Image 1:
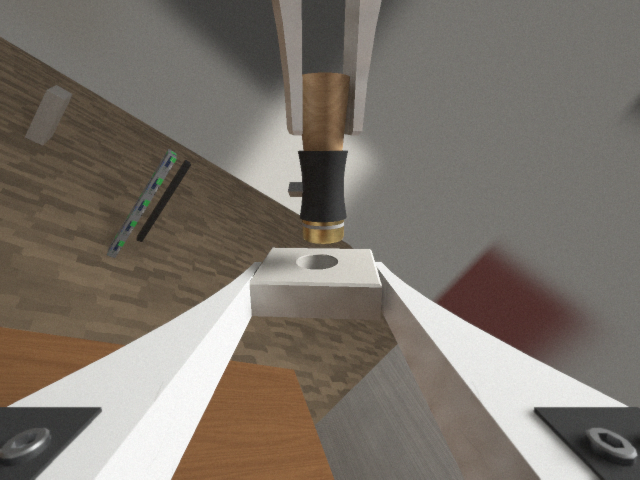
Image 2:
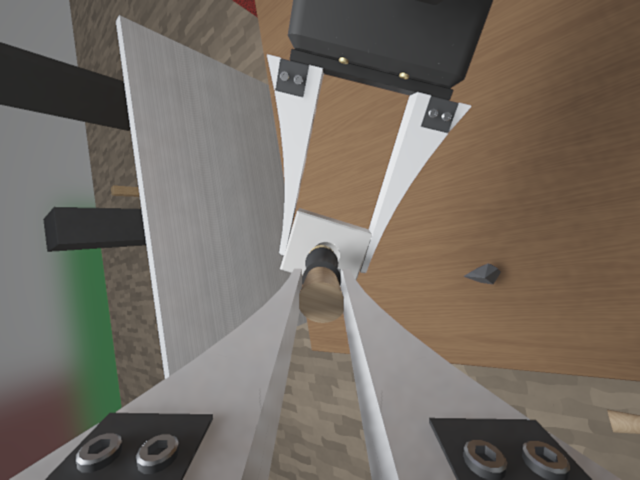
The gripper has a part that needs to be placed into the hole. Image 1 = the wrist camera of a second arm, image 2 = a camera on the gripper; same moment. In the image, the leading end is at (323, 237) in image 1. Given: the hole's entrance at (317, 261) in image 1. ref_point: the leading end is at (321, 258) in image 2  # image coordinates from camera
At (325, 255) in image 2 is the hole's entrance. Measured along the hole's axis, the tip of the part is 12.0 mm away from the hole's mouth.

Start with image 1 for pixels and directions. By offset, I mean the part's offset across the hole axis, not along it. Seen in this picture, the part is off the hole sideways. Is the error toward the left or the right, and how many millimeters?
Toward the right, 3.0 mm

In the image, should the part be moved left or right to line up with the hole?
Left

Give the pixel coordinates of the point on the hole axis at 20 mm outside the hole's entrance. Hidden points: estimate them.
(316, 220)

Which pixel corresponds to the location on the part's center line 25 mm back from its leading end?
(323, 183)

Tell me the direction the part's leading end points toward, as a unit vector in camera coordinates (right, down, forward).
[0.01, 0.95, 0.31]

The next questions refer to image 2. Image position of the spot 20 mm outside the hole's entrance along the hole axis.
(326, 264)

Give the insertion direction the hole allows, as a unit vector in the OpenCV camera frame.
[0.02, -0.25, 0.97]

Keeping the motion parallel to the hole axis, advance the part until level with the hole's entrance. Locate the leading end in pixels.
(321, 253)

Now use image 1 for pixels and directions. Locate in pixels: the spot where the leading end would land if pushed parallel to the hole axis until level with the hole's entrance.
(323, 261)
